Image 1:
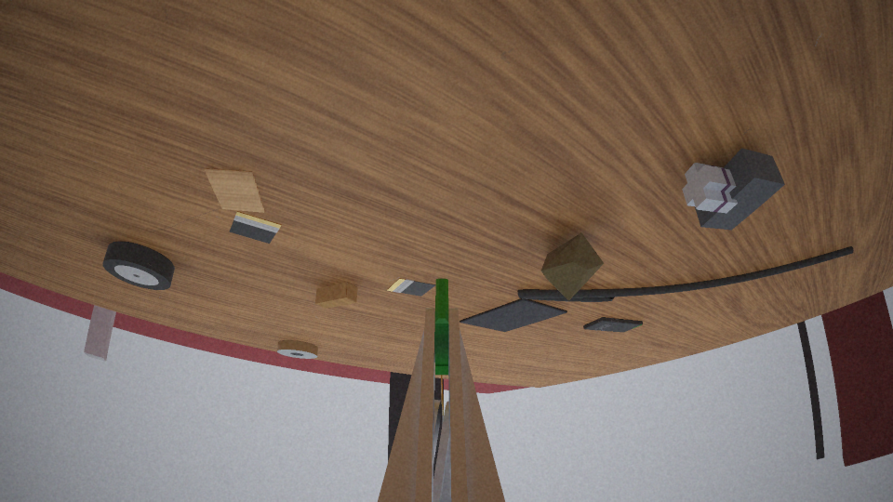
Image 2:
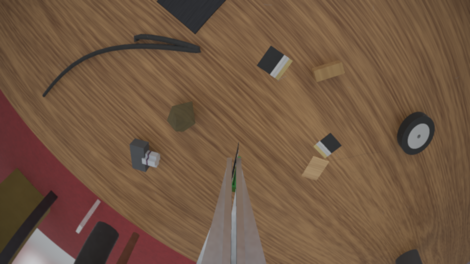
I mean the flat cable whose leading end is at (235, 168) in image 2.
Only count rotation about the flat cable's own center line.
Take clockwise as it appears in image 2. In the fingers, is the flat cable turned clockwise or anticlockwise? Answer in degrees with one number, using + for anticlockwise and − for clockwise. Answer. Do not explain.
-11
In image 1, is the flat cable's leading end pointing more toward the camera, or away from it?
Toward
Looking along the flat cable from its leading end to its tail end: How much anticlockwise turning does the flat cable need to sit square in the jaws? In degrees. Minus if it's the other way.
-11
